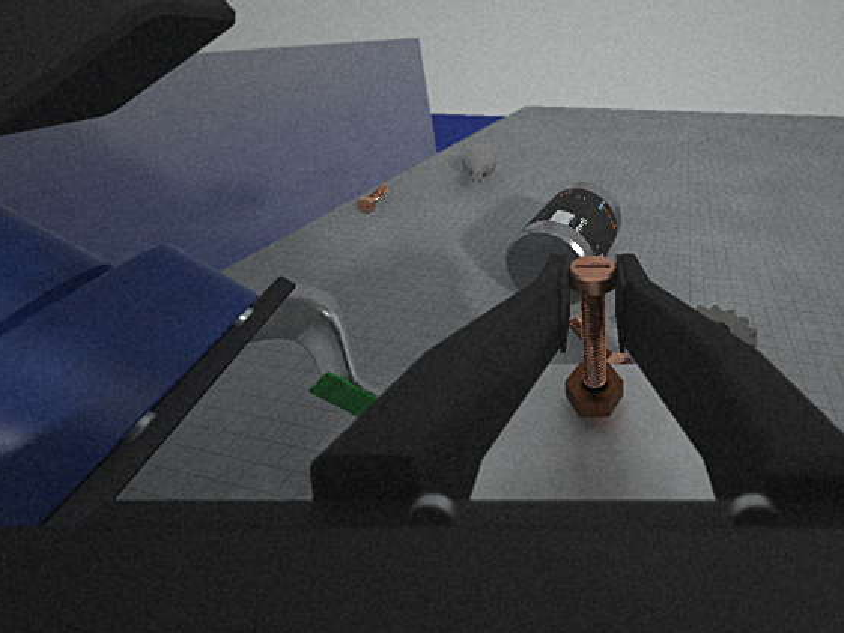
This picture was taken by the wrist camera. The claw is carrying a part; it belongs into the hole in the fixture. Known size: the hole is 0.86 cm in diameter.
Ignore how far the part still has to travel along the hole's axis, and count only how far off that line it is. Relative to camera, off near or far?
Near
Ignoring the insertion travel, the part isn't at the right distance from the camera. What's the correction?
Move it farther from the camera.
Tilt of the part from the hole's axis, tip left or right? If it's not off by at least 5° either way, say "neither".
neither
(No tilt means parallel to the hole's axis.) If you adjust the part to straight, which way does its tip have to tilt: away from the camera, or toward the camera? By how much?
Away from the camera, 3 degrees
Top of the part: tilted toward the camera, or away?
Away
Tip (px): (594, 379)
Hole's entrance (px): (594, 381)
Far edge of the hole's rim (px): (594, 371)
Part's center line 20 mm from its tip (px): (593, 330)
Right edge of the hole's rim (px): (606, 381)
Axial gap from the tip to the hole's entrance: 2.5 mm
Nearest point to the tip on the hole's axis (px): (594, 375)
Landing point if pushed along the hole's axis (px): (594, 385)
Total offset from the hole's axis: 1.7 mm
